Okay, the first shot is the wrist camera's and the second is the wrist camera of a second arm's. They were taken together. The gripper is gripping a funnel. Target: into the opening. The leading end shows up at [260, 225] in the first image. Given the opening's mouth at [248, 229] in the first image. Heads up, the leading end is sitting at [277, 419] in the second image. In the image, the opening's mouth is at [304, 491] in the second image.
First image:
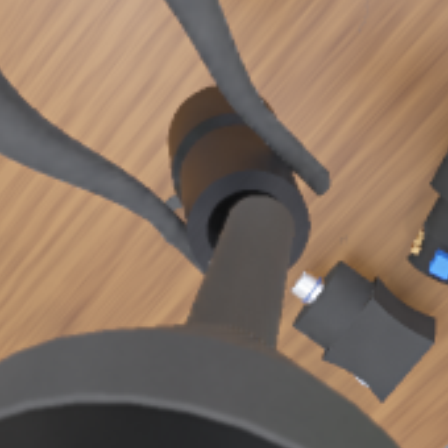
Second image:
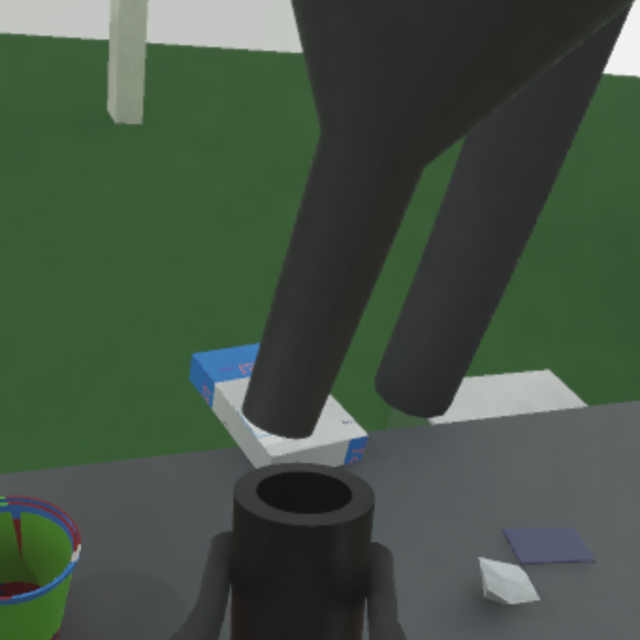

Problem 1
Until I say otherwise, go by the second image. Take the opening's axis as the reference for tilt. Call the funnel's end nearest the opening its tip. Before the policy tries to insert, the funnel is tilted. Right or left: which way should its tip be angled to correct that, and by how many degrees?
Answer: Right, 16 degrees
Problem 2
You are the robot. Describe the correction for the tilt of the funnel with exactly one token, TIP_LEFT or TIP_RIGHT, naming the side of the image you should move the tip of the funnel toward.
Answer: TIP_RIGHT
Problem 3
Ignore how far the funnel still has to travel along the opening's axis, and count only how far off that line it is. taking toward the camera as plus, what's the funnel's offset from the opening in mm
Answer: +3.4 mm
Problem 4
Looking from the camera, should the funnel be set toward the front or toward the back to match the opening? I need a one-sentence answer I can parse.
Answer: It should be set toward the back.
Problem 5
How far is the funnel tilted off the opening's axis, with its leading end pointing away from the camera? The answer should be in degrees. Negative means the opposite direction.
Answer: 4
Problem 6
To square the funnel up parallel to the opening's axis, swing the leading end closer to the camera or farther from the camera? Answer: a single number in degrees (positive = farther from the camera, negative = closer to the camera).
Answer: -4
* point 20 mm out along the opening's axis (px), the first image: [261, 275]
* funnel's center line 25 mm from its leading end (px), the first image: [237, 312]
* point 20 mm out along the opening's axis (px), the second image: [311, 361]
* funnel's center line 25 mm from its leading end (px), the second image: [338, 246]
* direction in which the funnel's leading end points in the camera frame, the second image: [-0.29, 0.85, 0.43]
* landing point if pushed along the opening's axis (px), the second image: [274, 500]
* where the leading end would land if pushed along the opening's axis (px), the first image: [252, 199]
